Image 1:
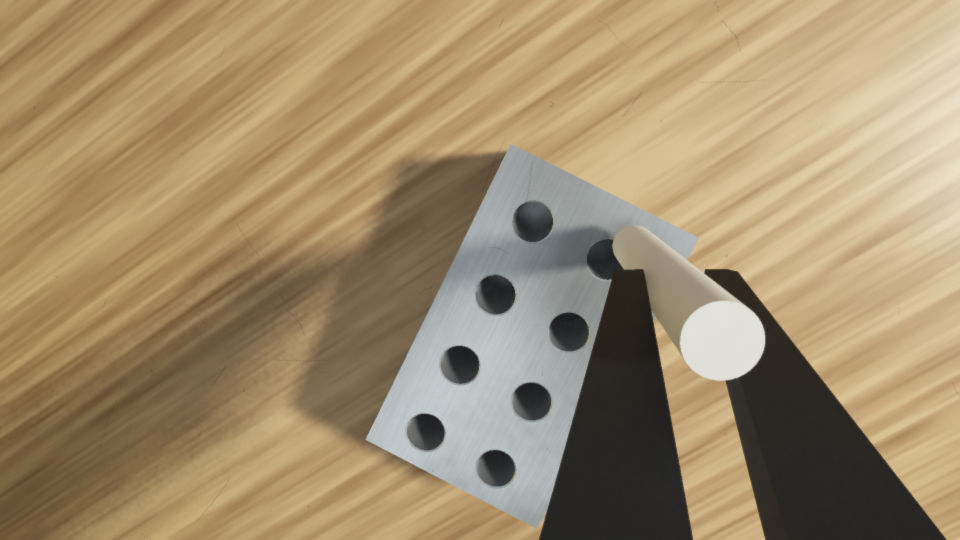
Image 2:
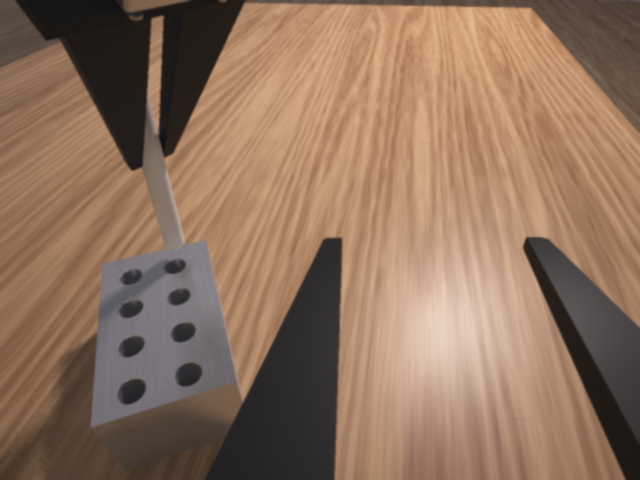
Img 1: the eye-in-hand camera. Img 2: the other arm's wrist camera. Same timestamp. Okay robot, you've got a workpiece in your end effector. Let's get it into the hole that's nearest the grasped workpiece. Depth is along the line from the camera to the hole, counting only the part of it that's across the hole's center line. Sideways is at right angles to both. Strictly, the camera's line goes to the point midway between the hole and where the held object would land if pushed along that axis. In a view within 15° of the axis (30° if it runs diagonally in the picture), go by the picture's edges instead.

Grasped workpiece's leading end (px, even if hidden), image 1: (633, 245)
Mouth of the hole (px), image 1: (607, 259)
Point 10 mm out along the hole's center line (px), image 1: (610, 263)
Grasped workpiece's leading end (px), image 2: (174, 243)
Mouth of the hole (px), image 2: (174, 266)
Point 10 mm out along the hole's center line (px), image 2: (171, 255)
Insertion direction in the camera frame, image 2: [0.02, 0.76, 0.64]
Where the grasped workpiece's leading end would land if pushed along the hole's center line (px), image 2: (179, 256)
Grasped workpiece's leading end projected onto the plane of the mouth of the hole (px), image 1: (629, 241)
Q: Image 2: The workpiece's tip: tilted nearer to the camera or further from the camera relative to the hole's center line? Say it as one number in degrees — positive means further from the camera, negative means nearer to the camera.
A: 2
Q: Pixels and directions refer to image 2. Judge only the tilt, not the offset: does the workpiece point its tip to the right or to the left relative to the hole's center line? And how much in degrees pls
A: 2° left
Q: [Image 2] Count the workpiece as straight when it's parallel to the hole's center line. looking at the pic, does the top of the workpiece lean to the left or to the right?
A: right
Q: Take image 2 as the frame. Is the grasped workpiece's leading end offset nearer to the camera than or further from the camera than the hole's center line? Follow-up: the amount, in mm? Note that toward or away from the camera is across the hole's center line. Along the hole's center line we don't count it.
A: 8 mm further
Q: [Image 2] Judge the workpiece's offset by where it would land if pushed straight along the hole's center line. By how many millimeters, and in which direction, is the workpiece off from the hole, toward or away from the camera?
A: 8 mm away from the camera
